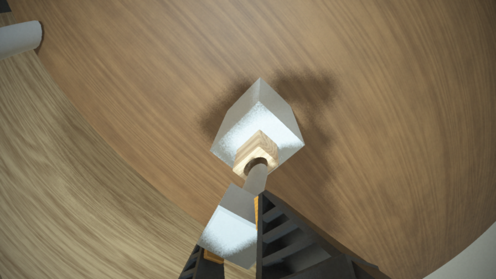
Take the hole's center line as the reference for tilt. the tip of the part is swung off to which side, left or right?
right
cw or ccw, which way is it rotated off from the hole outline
ccw
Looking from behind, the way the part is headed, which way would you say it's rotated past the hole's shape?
Counterclockwise.
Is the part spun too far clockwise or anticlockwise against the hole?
anticlockwise
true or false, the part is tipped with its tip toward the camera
false
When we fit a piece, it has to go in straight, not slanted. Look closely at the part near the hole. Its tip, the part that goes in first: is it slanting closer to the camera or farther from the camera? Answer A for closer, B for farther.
B
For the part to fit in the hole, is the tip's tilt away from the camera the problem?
Yes
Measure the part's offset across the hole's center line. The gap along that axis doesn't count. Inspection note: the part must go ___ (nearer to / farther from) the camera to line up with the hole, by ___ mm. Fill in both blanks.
Nearer to, 2.1 mm
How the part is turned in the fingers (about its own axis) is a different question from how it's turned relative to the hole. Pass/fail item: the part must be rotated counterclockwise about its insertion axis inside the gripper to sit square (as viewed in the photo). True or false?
False
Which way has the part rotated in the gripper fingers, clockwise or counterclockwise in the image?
Counterclockwise
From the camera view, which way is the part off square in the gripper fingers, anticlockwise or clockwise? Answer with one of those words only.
anticlockwise
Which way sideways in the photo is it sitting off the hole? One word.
right
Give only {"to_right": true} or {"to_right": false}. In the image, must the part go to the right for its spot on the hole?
{"to_right": false}
